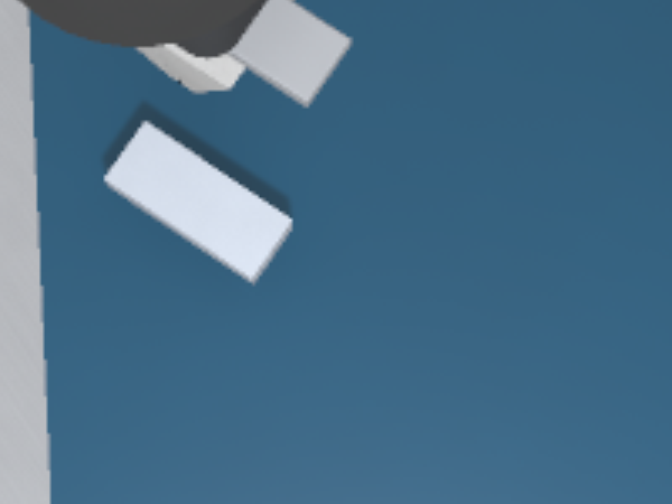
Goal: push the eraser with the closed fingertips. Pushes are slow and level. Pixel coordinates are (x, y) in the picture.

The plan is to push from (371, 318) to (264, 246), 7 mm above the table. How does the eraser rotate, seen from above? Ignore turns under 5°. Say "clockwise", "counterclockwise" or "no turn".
no turn
